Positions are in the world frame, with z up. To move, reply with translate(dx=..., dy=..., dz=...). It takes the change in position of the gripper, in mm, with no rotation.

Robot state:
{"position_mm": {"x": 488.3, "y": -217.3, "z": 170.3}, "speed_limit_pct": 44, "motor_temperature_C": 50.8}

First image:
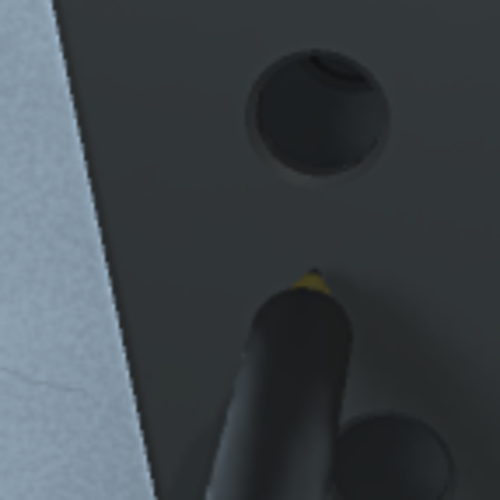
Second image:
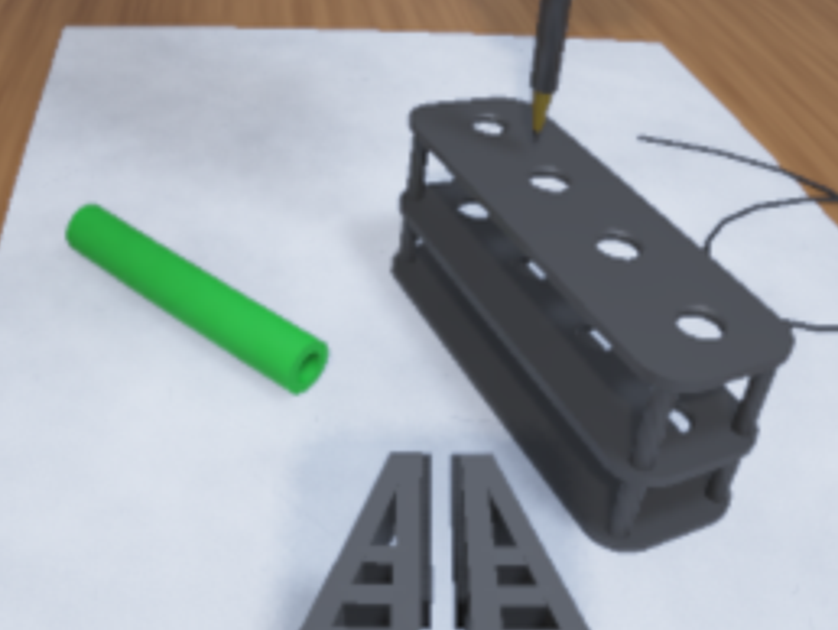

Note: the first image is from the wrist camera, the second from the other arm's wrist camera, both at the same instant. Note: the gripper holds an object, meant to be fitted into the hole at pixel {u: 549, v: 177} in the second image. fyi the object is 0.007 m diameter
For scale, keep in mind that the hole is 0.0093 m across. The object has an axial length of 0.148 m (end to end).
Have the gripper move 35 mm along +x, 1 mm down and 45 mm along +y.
translate(dx=35.0, dy=45.0, dz=-1.0)
